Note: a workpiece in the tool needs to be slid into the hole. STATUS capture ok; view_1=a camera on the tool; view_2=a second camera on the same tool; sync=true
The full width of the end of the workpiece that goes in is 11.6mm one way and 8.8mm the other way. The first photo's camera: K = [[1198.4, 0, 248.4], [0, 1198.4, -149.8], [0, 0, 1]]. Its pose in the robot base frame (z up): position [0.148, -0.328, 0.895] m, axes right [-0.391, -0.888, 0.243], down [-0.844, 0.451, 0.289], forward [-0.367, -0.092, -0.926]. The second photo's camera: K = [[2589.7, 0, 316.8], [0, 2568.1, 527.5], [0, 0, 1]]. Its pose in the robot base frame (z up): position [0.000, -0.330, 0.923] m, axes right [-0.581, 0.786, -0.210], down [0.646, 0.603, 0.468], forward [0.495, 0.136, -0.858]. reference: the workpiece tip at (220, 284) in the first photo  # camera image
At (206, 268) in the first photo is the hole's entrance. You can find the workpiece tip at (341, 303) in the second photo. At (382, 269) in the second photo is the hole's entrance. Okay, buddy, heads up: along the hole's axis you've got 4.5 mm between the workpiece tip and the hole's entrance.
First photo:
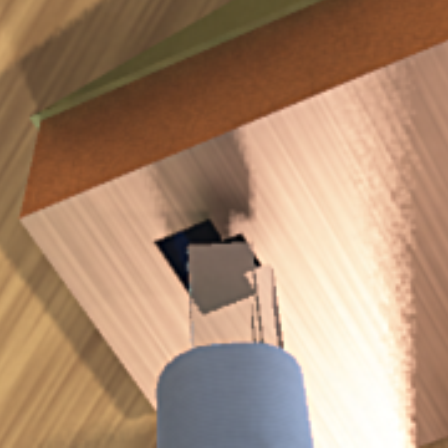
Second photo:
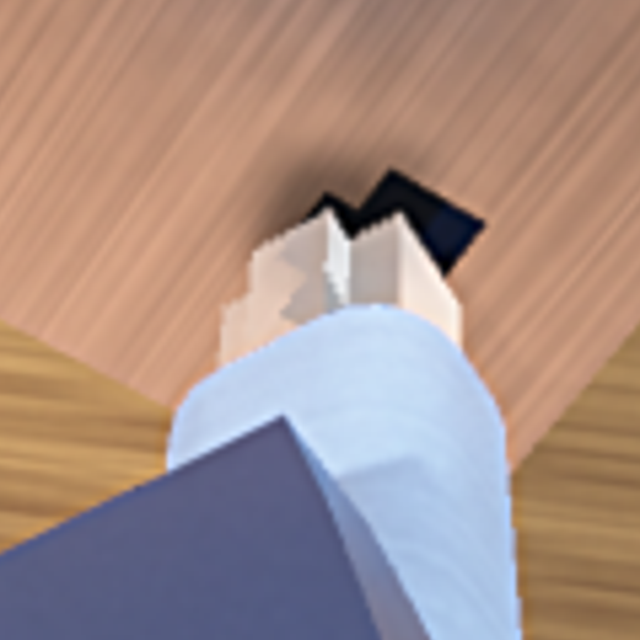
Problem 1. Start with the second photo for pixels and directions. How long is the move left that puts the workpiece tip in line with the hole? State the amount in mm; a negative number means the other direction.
-2.4
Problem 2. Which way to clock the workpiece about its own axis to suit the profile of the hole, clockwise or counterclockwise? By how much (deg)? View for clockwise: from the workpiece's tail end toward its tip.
26° counterclockwise
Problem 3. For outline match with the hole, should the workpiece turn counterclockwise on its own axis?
Yes
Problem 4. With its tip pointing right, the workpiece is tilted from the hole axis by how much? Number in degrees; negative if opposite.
1
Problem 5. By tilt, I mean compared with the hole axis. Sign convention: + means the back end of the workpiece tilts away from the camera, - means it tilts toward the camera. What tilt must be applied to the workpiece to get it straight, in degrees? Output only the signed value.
+3
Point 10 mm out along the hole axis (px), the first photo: (205, 338)
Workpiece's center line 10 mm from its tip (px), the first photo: (226, 360)
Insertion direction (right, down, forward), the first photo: [-0.03, -0.40, 0.92]
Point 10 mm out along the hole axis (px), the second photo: (384, 361)
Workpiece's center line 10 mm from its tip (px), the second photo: (338, 390)
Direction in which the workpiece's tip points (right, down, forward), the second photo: [0.02, -0.54, 0.84]
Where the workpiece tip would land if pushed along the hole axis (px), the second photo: (341, 263)
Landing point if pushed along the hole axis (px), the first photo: (220, 254)
